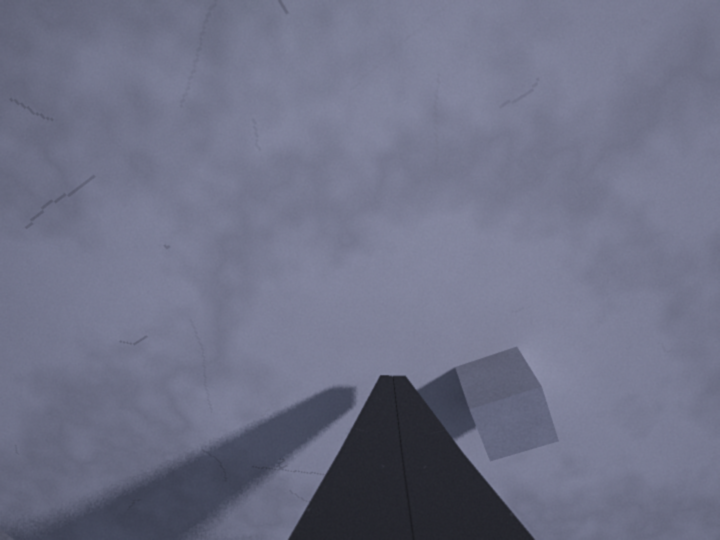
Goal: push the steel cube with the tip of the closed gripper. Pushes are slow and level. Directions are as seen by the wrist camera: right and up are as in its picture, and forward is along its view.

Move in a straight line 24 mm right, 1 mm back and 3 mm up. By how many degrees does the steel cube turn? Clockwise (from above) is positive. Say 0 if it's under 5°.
23

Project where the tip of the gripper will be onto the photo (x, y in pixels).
(472, 376)

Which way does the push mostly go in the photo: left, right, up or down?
right

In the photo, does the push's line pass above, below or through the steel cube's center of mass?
Above it

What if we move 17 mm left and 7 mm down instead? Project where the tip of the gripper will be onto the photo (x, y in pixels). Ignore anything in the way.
(337, 408)

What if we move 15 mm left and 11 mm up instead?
(343, 348)
